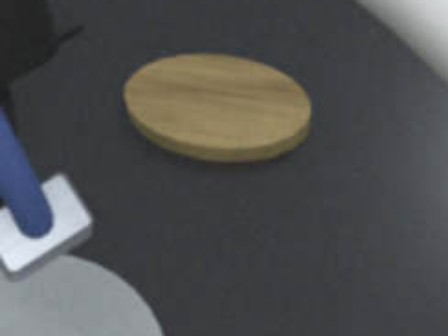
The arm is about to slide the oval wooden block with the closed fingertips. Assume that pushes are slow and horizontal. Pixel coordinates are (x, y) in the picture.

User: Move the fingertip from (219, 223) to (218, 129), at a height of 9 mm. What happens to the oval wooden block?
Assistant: It slides along with almost no turn.
